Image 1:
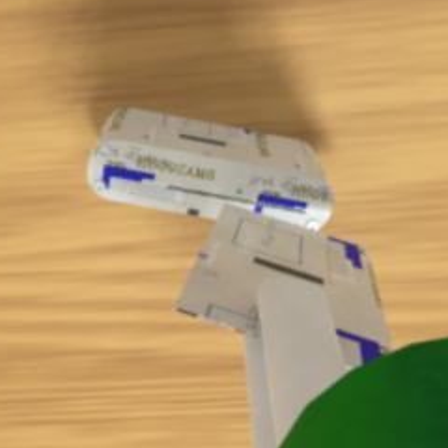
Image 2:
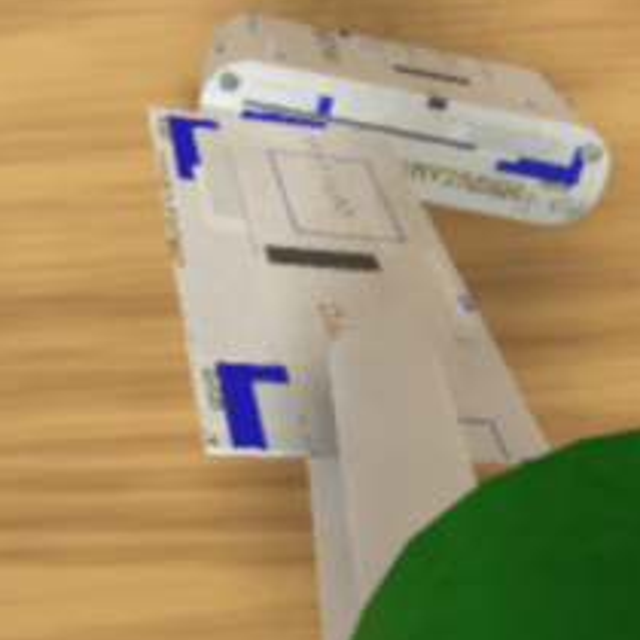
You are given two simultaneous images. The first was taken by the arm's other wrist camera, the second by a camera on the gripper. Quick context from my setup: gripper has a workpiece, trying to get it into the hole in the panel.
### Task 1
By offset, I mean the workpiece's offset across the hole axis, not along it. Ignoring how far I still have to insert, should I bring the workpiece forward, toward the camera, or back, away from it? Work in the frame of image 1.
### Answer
I should bring it forward.
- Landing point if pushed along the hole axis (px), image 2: (269, 105)
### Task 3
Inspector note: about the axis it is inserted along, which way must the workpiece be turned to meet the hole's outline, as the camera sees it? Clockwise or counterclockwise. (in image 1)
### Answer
counterclockwise
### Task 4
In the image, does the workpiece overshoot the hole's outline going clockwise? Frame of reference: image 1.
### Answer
Yes.
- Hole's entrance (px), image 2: (360, 125)
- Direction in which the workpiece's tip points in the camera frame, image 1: [0.20, -0.20, 0.96]
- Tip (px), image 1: (294, 224)
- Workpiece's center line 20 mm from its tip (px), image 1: (292, 244)
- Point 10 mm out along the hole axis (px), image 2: (365, 143)
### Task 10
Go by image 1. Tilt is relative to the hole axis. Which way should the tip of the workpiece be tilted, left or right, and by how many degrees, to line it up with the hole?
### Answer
Left, 7.7 degrees
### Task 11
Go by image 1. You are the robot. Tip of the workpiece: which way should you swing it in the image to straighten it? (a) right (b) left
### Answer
b
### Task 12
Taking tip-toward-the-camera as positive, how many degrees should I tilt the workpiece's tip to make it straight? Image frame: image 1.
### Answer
13.2 degrees
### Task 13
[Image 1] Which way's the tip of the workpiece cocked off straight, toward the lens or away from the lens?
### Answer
Away
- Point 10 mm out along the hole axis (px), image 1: (238, 212)
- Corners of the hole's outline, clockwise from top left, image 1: (169, 185), (304, 210), (303, 214), (169, 189)
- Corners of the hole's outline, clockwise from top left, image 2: (246, 99), (474, 144), (472, 150), (245, 105)
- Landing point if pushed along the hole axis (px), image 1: (290, 211)
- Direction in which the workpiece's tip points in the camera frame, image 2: [-0.15, -0.55, 0.82]
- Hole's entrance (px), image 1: (237, 200)
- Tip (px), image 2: (270, 123)
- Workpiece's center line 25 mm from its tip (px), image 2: (295, 194)
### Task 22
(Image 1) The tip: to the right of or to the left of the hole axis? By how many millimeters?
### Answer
19 mm right
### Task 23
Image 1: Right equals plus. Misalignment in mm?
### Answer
19 mm
